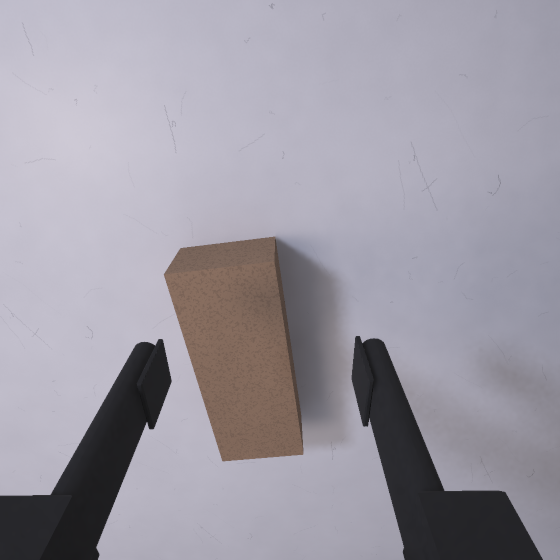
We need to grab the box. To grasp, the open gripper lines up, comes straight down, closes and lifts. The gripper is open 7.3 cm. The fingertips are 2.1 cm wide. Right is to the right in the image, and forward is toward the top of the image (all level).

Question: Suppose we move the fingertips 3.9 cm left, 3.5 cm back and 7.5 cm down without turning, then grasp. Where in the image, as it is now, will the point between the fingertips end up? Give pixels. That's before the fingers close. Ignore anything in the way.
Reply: [205, 324]

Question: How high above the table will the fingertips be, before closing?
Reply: 1.1 cm

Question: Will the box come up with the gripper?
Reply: No.
